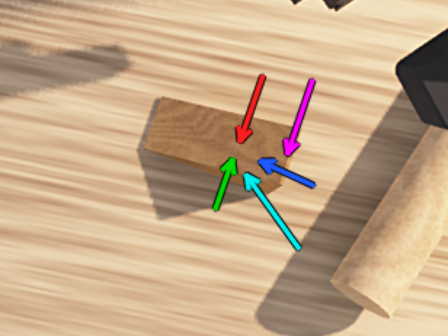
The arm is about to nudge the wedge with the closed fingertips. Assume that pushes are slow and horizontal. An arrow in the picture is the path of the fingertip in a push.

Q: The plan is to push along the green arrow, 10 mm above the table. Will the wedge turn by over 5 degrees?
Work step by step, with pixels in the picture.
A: The push goes from [215, 208] to [232, 160].
In the picture, it goes mostly up.
The center of mass is at [236, 148].
The push's line passes through the center of mass.
Pushing up, through the center of mass, slides it with almost no turn.
Answer: No.
